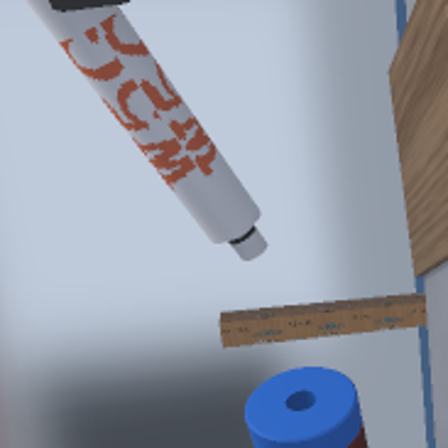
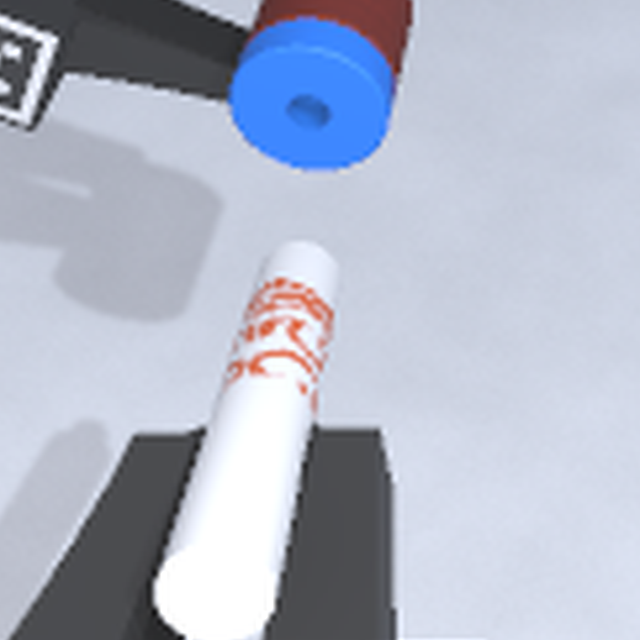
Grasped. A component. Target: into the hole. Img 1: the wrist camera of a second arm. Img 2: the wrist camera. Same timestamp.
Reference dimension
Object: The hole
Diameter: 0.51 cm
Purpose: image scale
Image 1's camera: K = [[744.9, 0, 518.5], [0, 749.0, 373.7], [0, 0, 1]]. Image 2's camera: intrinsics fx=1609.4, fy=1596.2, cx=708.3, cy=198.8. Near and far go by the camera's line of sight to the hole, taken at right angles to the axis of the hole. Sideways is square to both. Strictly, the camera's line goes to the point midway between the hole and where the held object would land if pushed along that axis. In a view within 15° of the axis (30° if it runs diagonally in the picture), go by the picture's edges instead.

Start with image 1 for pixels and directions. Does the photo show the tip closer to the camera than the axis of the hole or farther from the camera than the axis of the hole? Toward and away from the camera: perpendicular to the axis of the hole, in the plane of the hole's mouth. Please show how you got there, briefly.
Image 1: tip at x=254, y=251, hole at x=301, y=400
Image 2: tip at x=305, y=260, hole at x=308, y=112
Let g be the gap along the axis, d the offset away from image 1's camera, and s the offset to the right in image 1
s ≈ -0.9 mm
In image 1 it looks 23.2 mm out along the axis: 0.77 g + 0.64 d = 23.2
In image 2 it looks 3.9 mm across the axis (right is positive): 0.96 d + 0.27 s = 3.9
Solving: g = 26.5 mm, d = 4.3 mm
Answer: Farther
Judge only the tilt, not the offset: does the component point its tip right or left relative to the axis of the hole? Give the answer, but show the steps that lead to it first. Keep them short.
Tip at x=254, y=251
30 mm back along its center line: x=114, y=60
If it were straight, that would be at x=197, y=40
The difference has a component of 87.0 px left
At about 8.65 px/mm, that's 87.0 / 8.65 = 10.1 mm
Its rear end leans asin(10.1 / 30) = 20° that way, so its tip points right
Answer: Right
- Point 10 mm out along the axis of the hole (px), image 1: x=288, y=354
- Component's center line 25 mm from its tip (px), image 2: x=276, y=367
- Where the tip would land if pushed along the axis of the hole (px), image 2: x=345, y=109
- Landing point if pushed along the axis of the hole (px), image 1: x=291, y=386
